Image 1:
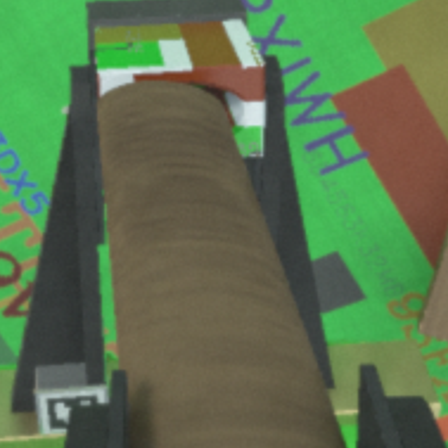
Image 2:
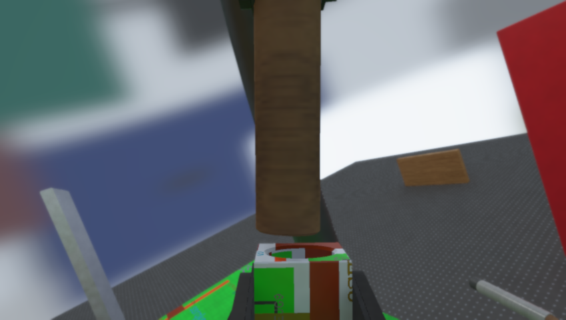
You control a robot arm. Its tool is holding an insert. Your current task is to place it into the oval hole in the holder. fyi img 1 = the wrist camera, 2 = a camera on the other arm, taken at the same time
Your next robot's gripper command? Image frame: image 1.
Tilt the insert's rear end 3° toward the viewer, pivoting on its tip. Roll it 9° anticlockwise, as seen from its rear end. Move the insert 0.003 m to the right and 0.005 m away from the viewer. Then slide it straight in.
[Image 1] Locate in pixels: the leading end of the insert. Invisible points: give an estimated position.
(161, 108)
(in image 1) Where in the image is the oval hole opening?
(182, 116)
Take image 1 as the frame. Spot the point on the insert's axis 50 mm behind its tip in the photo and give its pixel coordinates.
(197, 270)
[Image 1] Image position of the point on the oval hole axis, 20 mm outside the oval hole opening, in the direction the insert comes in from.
(195, 163)
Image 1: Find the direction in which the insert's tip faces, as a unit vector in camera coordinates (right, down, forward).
[-0.09, -0.38, 0.92]
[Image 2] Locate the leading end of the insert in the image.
(287, 231)
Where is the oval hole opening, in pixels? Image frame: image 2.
(300, 251)
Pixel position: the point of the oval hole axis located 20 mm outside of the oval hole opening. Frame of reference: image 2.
(300, 193)
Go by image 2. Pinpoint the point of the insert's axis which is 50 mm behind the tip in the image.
(287, 90)
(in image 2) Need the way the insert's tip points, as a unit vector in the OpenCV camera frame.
[0.00, 1.00, 0.06]
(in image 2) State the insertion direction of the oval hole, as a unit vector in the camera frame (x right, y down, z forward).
[0.01, 1.00, 0.02]
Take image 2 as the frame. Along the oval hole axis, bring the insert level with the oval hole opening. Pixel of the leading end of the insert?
(287, 247)
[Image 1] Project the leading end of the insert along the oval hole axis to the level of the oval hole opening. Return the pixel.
(158, 96)
